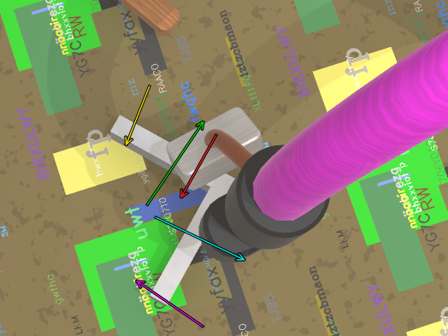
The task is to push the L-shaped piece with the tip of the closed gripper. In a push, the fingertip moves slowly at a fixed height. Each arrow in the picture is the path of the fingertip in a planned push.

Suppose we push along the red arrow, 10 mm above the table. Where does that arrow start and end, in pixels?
From (216, 135) to (181, 197)

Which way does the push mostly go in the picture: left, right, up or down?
down

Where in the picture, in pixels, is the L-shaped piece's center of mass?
(179, 200)

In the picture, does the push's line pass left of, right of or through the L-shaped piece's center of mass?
Through it

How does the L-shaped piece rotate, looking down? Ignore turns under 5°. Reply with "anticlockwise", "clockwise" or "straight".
straight
